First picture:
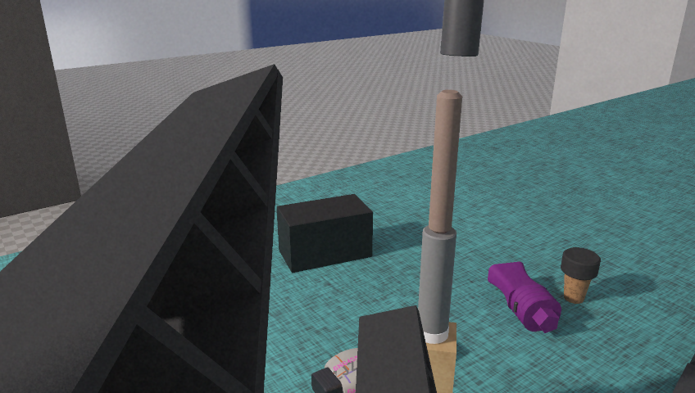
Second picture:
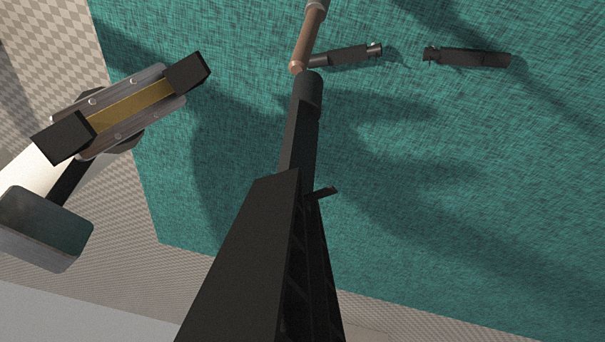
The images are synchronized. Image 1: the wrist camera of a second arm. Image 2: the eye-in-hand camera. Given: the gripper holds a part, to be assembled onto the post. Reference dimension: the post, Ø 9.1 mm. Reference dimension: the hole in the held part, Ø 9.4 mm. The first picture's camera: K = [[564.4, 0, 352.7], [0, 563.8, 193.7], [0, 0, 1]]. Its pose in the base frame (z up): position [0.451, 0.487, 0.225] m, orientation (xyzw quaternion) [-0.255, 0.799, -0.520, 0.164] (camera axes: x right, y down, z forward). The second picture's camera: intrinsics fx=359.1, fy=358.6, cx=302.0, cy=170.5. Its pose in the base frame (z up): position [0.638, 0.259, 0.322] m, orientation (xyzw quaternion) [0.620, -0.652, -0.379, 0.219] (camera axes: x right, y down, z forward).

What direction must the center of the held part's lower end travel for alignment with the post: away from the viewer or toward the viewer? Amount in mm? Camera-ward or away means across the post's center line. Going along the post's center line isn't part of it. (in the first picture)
Toward, 8.1 mm
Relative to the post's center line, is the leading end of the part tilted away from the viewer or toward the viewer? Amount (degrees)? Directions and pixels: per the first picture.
Toward, 6°
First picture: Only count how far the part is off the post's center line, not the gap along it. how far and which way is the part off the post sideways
2.2 mm right
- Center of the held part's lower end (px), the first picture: x=459, y=54
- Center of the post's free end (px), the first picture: x=450, y=91
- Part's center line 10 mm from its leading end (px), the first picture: x=461, y=26
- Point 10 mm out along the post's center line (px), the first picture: x=452, y=63
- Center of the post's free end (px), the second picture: x=296, y=70
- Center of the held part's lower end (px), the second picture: x=308, y=82
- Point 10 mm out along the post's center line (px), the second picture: x=292, y=82
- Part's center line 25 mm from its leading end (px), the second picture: x=304, y=117
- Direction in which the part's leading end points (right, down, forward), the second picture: [0.09, -0.75, 0.66]
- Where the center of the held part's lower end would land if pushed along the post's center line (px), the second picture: x=312, y=67
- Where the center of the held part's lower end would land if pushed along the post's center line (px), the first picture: x=456, y=86
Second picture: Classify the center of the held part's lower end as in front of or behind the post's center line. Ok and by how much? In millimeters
In front, 4.4 mm
